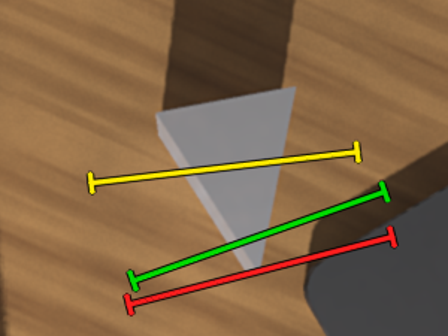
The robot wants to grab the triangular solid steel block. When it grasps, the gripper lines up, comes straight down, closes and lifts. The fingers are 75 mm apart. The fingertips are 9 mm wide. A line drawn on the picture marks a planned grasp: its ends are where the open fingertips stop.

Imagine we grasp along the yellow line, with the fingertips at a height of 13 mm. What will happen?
It's held firmly, and lifts cleanly.
